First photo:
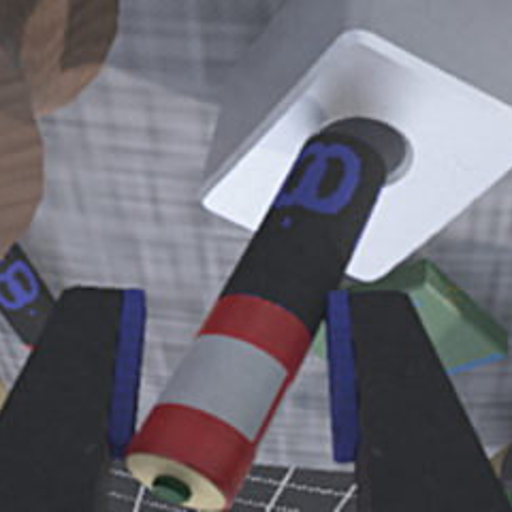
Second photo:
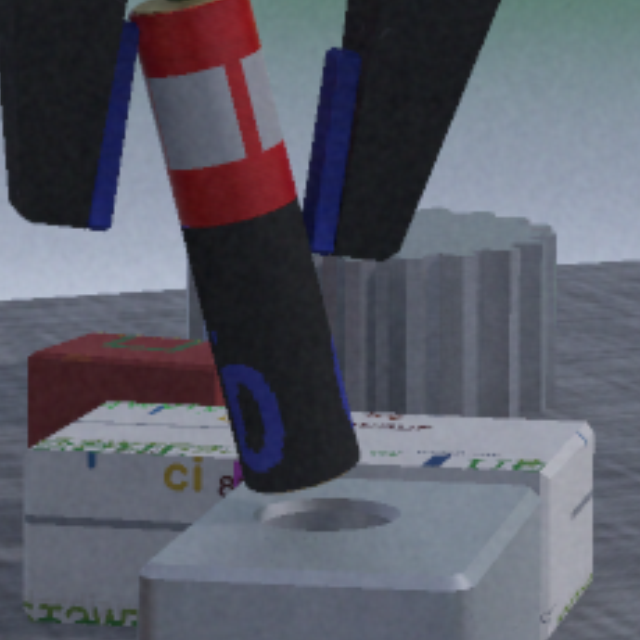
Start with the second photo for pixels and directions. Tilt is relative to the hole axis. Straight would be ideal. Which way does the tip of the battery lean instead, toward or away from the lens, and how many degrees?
Away from the lens, 5°
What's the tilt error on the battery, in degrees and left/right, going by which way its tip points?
13° right
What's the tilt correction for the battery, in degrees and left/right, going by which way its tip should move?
13° left
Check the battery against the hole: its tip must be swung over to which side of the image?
Left
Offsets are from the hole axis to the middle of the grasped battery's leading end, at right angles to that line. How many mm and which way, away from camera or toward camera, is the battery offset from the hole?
1.6 mm away from the camera.
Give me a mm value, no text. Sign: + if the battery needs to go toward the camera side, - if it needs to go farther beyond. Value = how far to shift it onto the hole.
1.6
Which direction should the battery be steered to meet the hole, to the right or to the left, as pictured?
It should be steered to the right.
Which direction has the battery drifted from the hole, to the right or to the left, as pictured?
It has drifted to the left.
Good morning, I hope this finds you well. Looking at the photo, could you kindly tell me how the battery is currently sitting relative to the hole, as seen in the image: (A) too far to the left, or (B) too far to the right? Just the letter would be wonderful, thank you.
A
